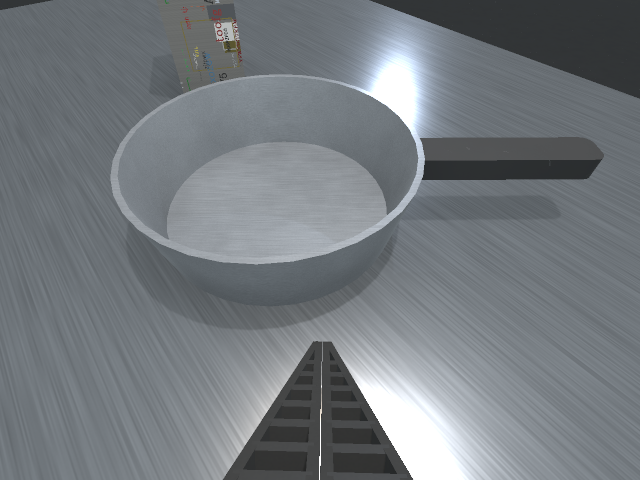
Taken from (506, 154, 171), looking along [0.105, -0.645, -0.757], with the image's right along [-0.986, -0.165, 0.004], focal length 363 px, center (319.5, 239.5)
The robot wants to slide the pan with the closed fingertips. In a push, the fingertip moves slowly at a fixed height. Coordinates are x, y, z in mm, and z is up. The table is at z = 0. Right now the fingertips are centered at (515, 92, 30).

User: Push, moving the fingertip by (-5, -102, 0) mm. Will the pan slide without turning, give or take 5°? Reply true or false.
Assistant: false
